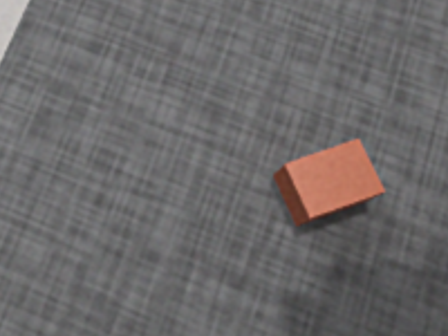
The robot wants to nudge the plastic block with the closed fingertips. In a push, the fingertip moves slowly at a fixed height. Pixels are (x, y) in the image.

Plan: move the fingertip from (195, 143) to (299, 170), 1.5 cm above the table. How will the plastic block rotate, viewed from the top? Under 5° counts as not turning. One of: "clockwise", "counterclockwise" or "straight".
straight
